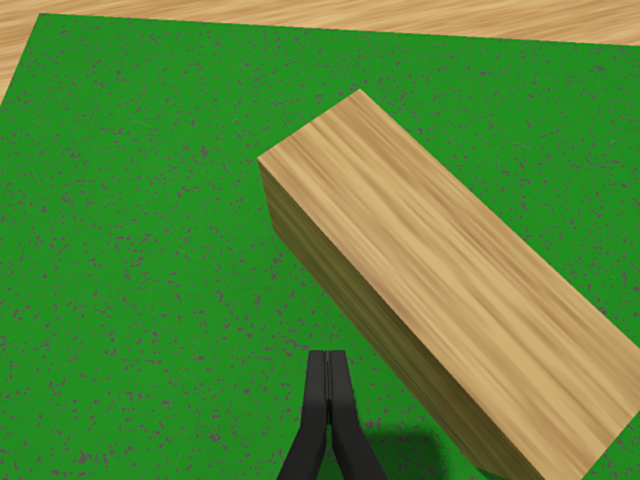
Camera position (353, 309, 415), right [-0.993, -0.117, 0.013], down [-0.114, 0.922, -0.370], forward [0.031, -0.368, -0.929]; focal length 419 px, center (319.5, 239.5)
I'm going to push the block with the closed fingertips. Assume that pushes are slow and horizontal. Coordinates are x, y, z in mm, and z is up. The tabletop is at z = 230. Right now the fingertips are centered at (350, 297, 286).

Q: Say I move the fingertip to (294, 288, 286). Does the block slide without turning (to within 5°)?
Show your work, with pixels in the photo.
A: The push goes from (326, 363) to (517, 357).
In the photo, it goes mostly right.
The center of mass is at (418, 284). Projected to the push's height, it's at (436, 264).
The push's line passes below the center of mass.
Pushing right, below the center of mass, turns it counterclockwise.
Answer: No.
